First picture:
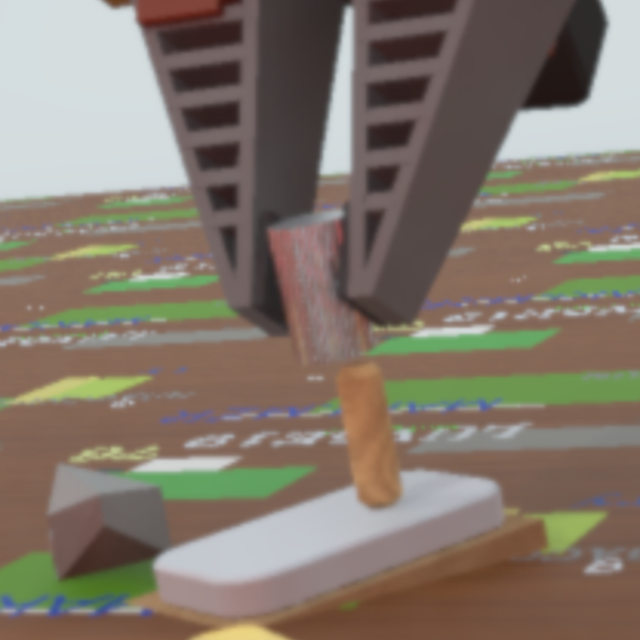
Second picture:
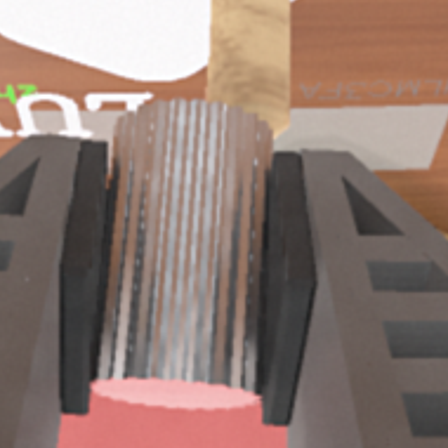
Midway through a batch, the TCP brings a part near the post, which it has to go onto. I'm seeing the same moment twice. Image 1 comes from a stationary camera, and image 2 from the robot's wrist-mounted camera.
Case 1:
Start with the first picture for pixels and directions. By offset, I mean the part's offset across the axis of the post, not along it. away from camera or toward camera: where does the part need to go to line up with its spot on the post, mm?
toward camera, 5 mm
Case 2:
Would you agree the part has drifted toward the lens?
No
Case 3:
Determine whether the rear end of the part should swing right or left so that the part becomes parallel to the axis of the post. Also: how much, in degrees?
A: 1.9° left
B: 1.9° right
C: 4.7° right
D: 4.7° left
B
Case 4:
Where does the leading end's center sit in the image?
[336, 353]
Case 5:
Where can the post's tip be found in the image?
[356, 364]
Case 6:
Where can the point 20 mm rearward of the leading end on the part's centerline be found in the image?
[312, 241]
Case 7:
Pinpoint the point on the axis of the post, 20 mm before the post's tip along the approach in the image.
[336, 250]
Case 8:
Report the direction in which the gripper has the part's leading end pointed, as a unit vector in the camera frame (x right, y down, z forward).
[0.21, 0.97, 0.10]
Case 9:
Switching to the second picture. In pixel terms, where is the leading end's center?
[194, 132]
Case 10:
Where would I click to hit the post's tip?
[247, 136]
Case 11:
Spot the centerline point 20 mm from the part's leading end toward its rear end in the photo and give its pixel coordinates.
[177, 350]
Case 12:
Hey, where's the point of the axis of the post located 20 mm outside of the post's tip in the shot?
[242, 345]
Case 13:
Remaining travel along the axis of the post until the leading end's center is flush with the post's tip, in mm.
1 mm
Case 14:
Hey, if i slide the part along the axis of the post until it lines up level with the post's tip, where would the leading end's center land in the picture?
[195, 118]
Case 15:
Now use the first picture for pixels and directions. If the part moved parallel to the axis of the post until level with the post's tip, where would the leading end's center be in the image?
[338, 361]
